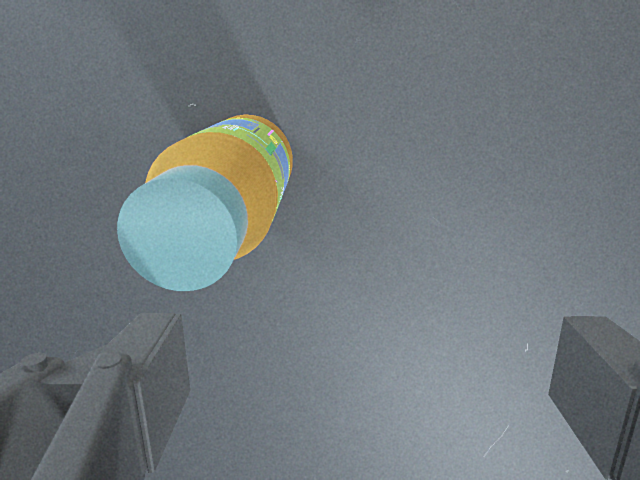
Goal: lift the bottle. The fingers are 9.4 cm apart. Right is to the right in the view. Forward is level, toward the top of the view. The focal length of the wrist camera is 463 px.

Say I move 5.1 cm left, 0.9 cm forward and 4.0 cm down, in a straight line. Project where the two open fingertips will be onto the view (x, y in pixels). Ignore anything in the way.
(69, 259) and (349, 261)

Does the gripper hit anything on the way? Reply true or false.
false

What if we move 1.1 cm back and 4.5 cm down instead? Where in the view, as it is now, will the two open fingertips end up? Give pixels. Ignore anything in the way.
(226, 306) and (492, 308)

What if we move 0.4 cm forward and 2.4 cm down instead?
(208, 295) and (521, 297)

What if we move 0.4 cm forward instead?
(184, 339) and (557, 342)
